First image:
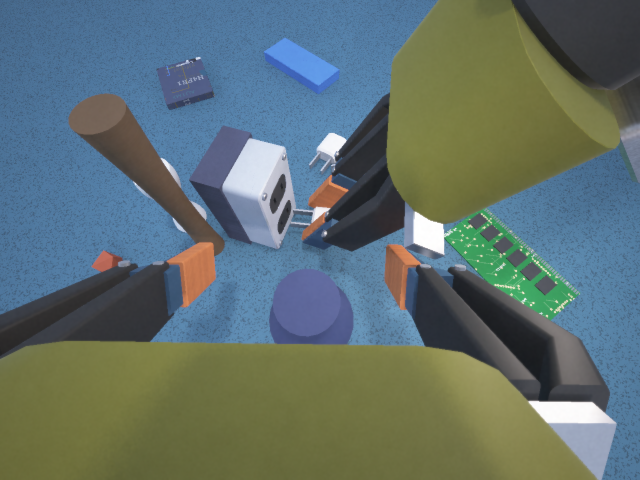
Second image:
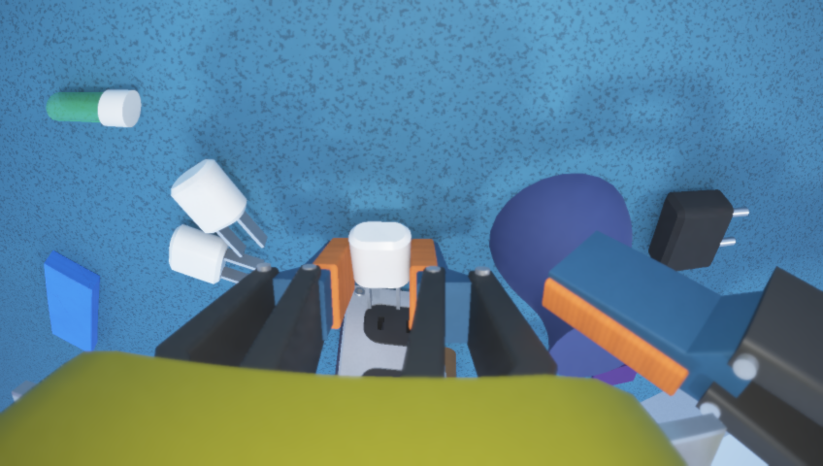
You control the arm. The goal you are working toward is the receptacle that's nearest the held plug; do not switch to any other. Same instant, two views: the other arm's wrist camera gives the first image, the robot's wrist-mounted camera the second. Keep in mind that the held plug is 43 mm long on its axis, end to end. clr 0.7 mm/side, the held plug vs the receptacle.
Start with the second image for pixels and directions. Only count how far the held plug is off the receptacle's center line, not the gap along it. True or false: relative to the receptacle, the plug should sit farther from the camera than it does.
False

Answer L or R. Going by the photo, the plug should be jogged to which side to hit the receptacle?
R

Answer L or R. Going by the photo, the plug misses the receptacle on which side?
L

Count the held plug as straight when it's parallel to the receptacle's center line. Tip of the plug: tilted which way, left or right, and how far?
10° to the right

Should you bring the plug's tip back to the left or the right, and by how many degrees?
The left, 10°

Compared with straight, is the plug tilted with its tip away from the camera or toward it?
It's tilted with its tip away from the camera.

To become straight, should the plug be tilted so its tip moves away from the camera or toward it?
It should be tilted so its tip moves toward the camera.

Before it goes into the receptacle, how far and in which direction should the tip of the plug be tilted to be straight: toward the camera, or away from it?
2° toward the camera
